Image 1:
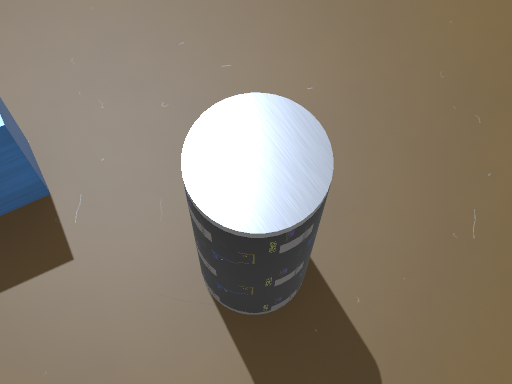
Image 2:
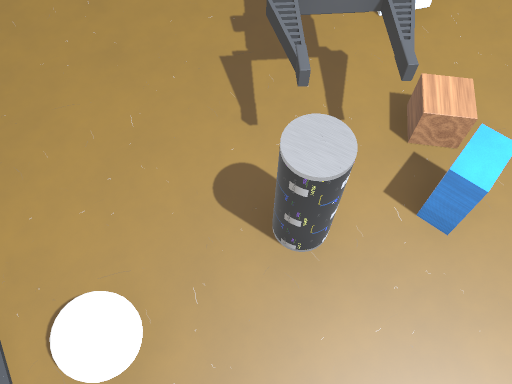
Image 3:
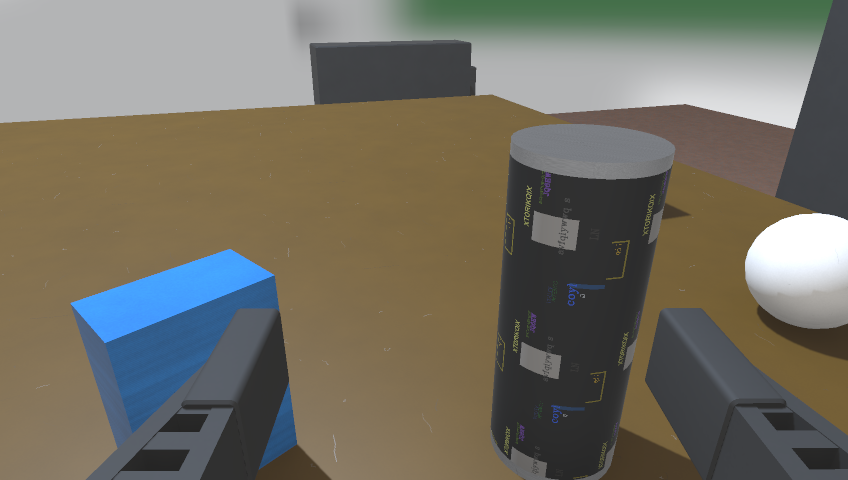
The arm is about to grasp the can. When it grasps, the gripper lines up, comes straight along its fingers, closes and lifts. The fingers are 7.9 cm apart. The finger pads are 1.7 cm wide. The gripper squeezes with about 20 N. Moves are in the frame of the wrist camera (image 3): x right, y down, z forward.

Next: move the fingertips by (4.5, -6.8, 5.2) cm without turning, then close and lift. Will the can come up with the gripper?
No

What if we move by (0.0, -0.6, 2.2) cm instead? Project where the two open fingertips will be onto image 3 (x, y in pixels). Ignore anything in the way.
(307, 307) and (614, 306)

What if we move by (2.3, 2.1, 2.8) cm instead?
(397, 405) and (690, 404)

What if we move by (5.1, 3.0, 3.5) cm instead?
(497, 429) and (777, 428)

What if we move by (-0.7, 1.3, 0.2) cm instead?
(257, 401) and (616, 400)

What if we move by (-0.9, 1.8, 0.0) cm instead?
(245, 430) and (611, 429)
